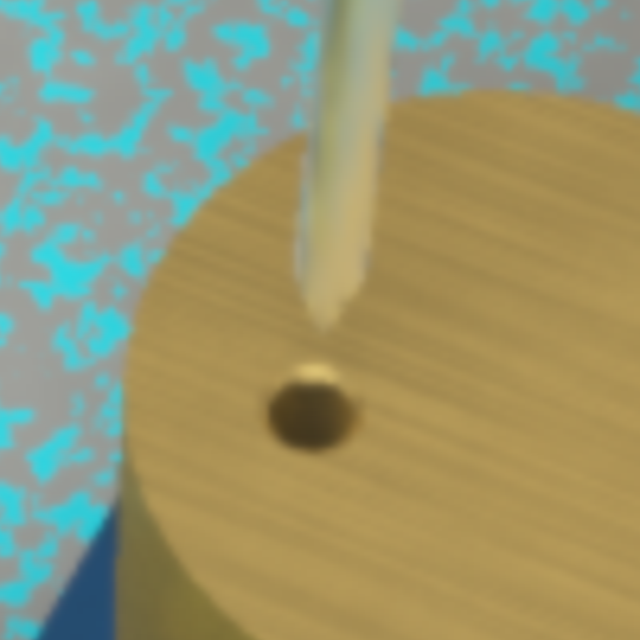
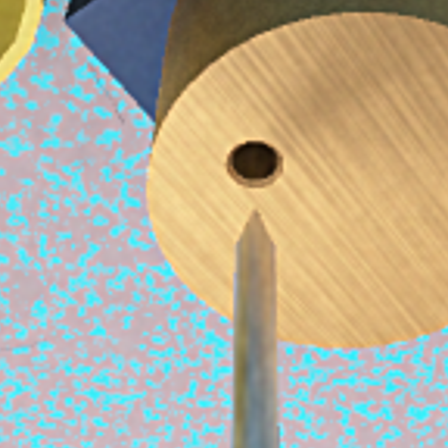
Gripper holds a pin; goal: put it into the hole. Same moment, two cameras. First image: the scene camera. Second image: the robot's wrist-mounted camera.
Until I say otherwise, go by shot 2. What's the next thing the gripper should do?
It's lined up and straight, so guide it straight in.
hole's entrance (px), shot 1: [312, 409]
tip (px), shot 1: [322, 330]
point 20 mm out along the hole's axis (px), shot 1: [327, 239]
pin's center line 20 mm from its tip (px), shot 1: [343, 152]
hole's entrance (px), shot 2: [254, 164]
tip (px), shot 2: [255, 211]
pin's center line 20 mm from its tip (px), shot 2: [255, 324]
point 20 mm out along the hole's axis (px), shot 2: [252, 265]
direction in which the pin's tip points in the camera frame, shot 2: [0.00, -0.69, 0.72]
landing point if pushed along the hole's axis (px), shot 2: [256, 165]
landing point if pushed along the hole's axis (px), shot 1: [315, 409]
